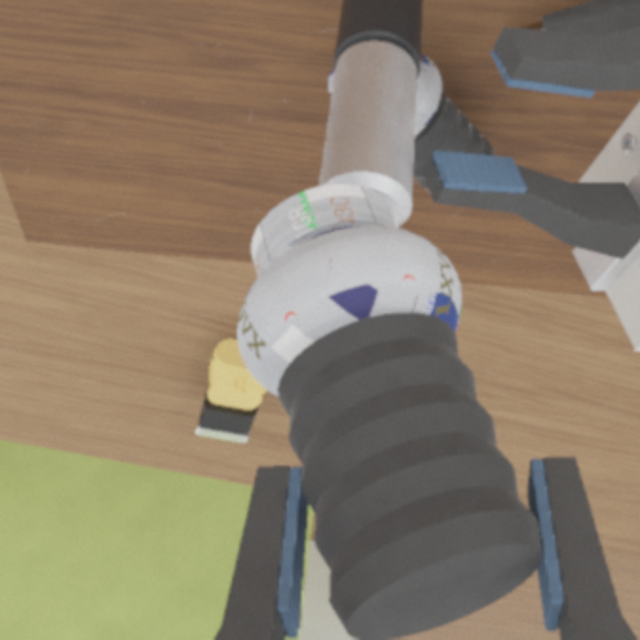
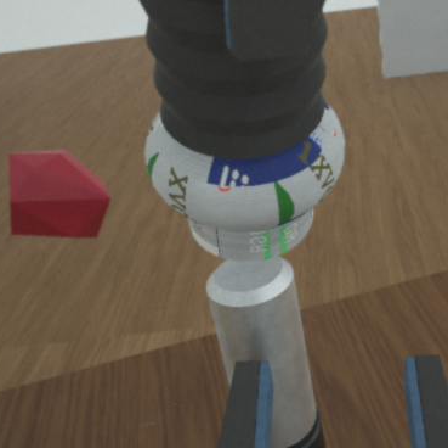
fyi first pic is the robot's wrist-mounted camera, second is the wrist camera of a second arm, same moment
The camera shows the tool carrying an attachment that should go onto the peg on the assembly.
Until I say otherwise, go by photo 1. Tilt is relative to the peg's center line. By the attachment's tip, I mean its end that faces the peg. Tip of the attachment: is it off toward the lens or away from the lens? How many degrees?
Away from the lens, 4°
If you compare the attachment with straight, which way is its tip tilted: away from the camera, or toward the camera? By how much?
Away from the camera, 4 degrees
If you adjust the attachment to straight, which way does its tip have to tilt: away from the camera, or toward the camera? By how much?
Toward the camera, 4 degrees
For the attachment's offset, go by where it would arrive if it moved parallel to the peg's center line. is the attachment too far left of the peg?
yes
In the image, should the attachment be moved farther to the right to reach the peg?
Yes
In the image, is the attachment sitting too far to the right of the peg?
No
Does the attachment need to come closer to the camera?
No.
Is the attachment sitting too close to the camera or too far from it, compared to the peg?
Too close
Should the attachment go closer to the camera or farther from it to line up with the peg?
Farther
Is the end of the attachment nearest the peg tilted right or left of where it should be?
left
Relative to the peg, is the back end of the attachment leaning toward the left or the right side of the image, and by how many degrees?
Toward the right side, 20 degrees
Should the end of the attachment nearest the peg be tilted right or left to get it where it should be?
right
